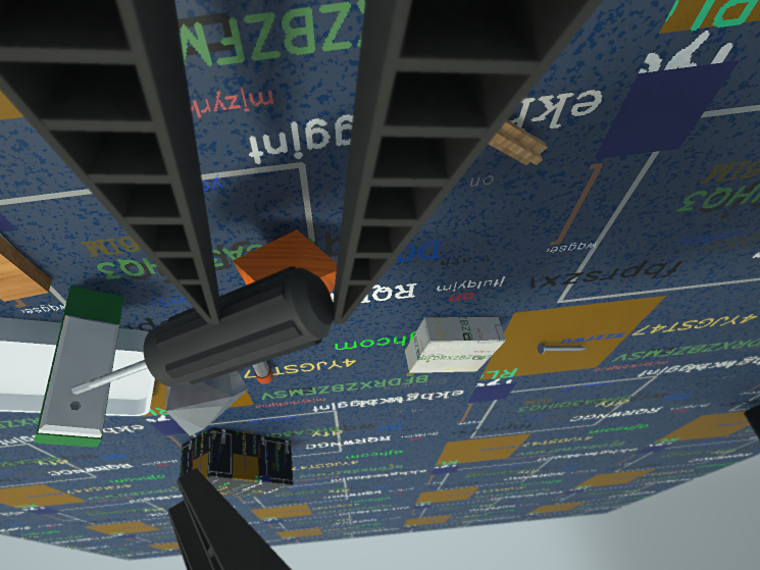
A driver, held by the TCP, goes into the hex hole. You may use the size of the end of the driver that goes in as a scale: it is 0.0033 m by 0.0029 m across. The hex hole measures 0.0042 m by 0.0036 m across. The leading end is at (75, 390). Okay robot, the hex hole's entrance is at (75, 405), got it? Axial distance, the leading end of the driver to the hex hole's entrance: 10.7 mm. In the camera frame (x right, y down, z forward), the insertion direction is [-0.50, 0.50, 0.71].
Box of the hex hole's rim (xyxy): [69, 401, 80, 410]
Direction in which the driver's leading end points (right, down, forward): [-0.84, 0.31, 0.44]
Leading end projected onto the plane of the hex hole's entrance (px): (71, 400)
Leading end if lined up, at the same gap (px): (79, 395)
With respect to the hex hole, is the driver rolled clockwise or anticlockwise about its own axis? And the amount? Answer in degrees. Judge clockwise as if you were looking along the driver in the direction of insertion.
Can't tell exactly from this view: somewhere between 16.0 degrees clockwise and 13.0 degrees anticlockwise. I'd look again from closer, or from another side.
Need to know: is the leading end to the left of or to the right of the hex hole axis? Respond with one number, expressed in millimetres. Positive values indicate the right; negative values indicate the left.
-2.2
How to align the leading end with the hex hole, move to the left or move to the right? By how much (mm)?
2.2 mm right
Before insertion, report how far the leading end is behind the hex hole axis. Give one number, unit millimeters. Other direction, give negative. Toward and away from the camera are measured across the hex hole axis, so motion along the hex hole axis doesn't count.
1.5
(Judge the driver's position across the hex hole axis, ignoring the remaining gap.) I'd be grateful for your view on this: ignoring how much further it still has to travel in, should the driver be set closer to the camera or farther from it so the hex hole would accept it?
closer
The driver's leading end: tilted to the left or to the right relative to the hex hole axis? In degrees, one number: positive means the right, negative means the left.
-27.5
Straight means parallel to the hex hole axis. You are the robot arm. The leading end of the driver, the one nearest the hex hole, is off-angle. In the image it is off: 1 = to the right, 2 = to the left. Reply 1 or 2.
2
